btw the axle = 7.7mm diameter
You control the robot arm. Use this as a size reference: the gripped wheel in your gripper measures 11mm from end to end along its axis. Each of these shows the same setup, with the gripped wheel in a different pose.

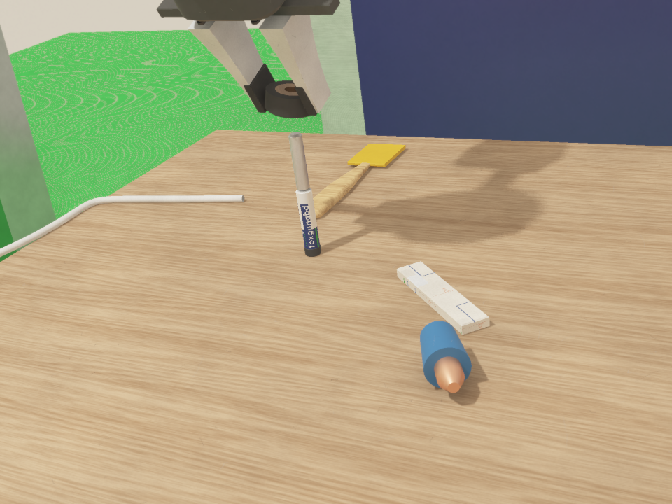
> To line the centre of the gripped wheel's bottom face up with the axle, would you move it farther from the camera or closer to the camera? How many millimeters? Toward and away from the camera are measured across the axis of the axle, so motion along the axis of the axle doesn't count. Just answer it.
0.0 mm
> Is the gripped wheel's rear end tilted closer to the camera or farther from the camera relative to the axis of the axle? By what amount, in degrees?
closer, 6.0°
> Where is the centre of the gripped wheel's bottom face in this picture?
[291, 108]
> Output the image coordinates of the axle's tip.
[294, 133]
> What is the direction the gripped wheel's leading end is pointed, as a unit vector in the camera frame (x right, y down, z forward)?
[-0.07, 0.86, 0.51]

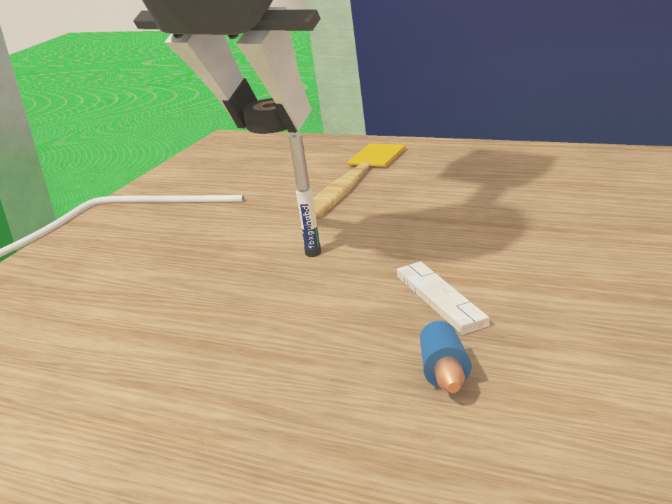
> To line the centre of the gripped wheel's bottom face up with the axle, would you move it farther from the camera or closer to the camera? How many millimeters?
farther, 16.5 mm
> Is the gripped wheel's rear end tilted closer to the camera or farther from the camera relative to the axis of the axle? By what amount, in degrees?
farther, 0.6°
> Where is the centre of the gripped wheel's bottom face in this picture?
[272, 125]
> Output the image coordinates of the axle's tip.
[294, 133]
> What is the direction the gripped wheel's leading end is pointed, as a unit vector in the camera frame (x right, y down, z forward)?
[0.11, 0.90, 0.42]
